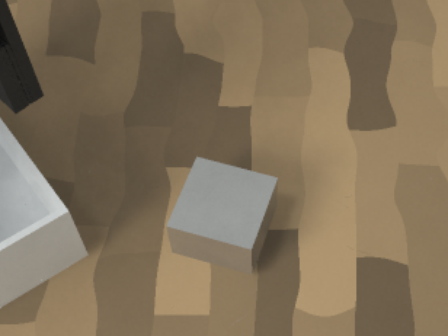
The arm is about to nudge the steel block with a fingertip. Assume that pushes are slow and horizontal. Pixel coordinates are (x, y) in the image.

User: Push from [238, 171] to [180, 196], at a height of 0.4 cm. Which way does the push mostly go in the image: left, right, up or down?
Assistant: left

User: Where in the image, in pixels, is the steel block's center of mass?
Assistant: [224, 215]

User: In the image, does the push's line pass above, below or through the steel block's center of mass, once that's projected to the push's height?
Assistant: Above it

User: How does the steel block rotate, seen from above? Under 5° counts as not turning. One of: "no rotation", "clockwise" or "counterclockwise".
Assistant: counterclockwise
